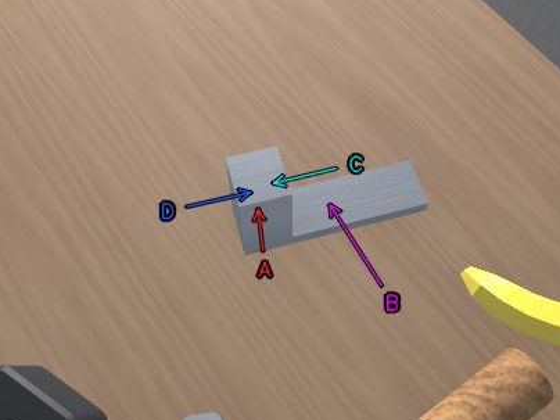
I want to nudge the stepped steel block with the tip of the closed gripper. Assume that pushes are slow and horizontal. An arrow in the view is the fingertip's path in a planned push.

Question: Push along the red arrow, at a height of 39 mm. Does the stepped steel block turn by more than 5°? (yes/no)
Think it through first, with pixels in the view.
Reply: The push goes from [262, 251] to [258, 209].
In the view, it goes mostly up.
The center of mass is at [289, 202]. Projected to the push's height, it's at [289, 191].
The push's line passes left of the center of mass.
Pushing up, left of the center of mass, turns it clockwise.
Answer: yes
